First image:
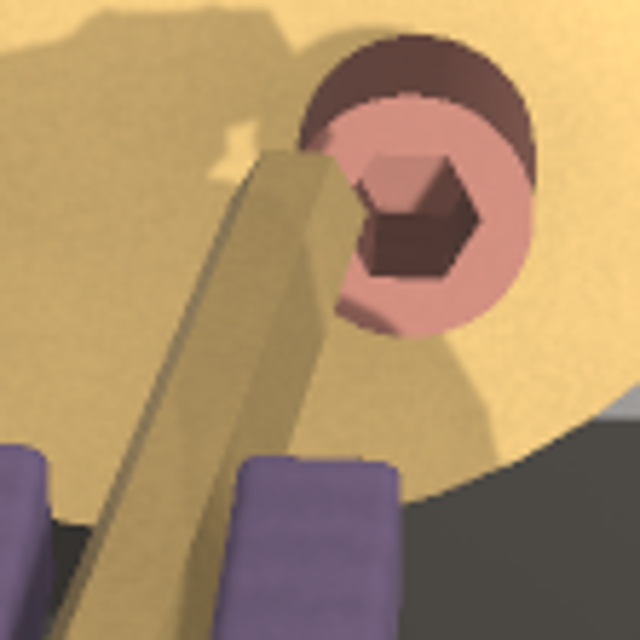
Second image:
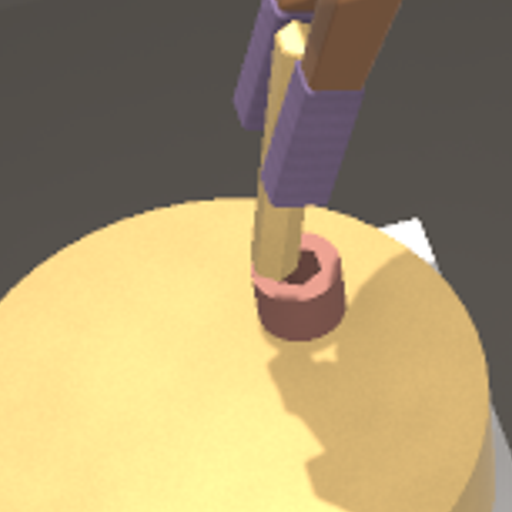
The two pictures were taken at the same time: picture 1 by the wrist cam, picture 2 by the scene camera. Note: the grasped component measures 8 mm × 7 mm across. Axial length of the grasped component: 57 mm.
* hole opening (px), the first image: [409, 217]
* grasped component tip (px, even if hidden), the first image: [300, 202]
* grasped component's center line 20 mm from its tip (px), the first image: [222, 410]
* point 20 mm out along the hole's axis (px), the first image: [391, 367]
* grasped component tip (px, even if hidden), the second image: [273, 263]
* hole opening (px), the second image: [296, 266]
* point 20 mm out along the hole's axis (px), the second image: [284, 186]
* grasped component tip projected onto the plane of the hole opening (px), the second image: [279, 299]
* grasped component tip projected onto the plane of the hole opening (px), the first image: [312, 141]
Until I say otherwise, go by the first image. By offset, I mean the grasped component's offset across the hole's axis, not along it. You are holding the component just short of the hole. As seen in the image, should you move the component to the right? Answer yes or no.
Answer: Yes
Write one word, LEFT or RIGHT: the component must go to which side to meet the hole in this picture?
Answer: RIGHT
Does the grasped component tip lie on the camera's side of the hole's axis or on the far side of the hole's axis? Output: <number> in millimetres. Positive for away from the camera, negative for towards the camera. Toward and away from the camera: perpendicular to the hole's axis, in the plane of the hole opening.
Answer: -3.8
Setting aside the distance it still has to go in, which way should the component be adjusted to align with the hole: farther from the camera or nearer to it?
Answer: Farther
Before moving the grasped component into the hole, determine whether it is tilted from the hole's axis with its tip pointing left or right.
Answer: right
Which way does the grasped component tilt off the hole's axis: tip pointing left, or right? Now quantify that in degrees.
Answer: 6° right
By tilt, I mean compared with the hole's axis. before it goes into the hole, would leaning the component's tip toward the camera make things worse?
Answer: yes
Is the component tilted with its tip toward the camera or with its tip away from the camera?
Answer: It's tilted 9° with its tip toward the camera.
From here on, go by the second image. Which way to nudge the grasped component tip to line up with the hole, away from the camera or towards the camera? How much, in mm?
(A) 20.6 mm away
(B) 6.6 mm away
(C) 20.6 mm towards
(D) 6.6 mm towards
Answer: B
